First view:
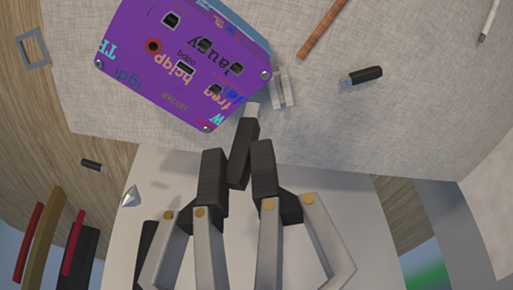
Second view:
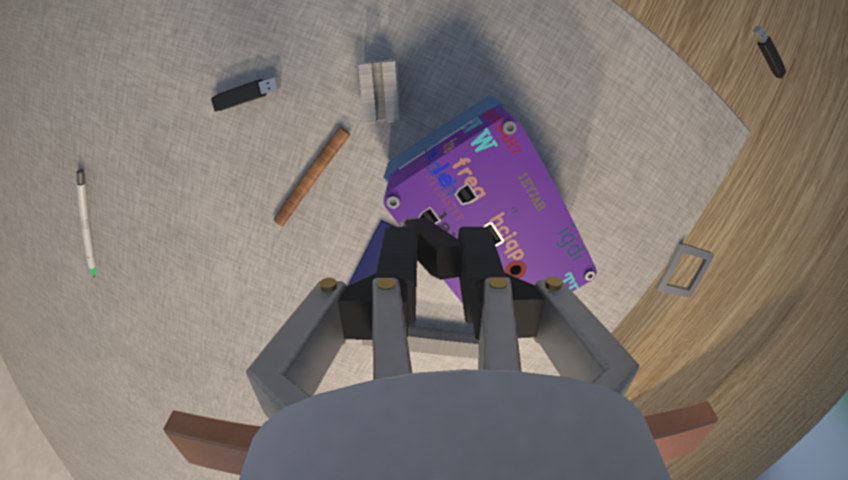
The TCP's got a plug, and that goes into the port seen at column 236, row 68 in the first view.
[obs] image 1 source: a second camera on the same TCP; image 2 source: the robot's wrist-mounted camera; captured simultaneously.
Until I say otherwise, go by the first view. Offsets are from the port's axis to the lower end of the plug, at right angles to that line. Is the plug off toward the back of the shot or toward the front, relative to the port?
Toward the back
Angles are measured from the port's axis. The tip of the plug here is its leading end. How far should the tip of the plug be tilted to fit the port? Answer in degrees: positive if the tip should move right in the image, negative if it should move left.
-14°
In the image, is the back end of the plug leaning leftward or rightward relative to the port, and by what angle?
Leftward, 14°
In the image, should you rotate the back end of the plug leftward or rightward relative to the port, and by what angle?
Rightward, 14°
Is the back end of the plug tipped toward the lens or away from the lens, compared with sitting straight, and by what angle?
Away from the lens, 16°
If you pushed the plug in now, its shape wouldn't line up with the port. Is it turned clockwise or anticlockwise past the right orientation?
It's turned clockwise past it.
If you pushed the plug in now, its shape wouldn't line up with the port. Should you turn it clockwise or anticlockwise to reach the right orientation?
Turn it anticlockwise.
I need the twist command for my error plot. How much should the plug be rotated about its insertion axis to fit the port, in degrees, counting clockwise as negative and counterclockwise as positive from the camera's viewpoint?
34°
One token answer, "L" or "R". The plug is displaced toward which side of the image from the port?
R
